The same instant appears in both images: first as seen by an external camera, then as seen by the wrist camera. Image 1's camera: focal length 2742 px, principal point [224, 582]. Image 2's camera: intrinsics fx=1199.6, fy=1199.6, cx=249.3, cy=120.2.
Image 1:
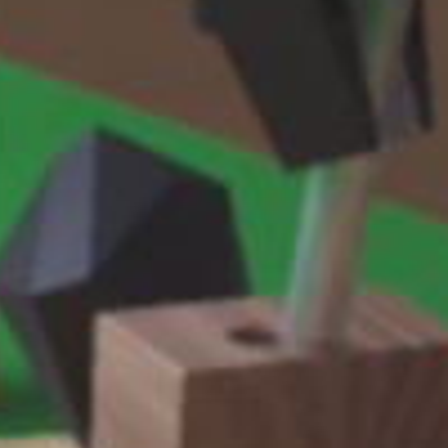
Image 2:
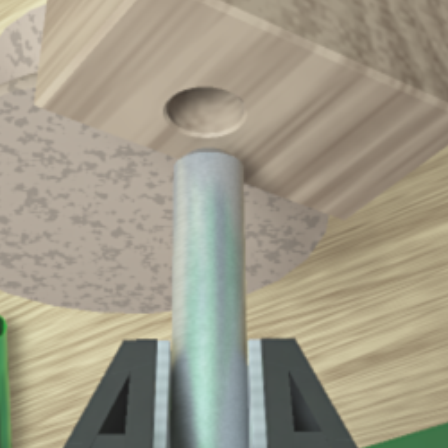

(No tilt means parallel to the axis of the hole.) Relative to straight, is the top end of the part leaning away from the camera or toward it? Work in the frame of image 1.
It leans 2 degrees toward the camera.

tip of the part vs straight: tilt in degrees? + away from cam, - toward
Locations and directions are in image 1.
+2°

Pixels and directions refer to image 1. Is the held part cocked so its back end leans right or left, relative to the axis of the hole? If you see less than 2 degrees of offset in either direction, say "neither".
Right

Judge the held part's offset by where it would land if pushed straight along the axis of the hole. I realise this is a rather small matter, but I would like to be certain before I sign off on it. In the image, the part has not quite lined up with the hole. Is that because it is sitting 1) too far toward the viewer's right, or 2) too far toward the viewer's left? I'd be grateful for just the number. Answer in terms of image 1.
1

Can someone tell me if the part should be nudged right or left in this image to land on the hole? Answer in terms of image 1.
It should be nudged left.

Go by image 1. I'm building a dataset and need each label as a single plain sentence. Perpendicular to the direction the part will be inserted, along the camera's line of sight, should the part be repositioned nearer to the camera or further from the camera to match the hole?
It should be repositioned further from the camera.

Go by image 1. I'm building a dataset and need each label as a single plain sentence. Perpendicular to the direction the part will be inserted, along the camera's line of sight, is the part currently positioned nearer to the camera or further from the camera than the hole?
It is positioned nearer to the camera.

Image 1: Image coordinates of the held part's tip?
[312, 339]

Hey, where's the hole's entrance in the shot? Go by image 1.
[260, 336]

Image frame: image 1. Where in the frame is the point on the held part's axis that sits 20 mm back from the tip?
[337, 203]

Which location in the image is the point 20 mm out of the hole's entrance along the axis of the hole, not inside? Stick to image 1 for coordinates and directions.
[268, 198]

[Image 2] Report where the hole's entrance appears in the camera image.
[205, 112]

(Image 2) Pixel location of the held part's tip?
[208, 159]

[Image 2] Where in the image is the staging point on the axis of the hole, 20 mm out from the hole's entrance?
[202, 257]

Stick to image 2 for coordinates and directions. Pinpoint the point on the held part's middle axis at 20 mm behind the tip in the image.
[209, 310]

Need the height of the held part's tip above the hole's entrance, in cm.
0.12

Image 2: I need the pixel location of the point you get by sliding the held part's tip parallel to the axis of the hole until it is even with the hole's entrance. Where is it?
[208, 151]

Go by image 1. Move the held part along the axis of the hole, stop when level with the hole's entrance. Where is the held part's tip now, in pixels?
[311, 347]

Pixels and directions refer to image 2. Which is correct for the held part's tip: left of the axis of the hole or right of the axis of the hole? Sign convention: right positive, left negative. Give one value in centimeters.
+0.05

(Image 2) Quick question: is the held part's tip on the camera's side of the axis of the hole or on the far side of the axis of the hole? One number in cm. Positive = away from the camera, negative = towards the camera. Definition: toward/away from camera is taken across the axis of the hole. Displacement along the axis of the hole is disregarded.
+0.81

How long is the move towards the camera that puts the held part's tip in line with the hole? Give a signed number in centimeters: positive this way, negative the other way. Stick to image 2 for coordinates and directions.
+0.81
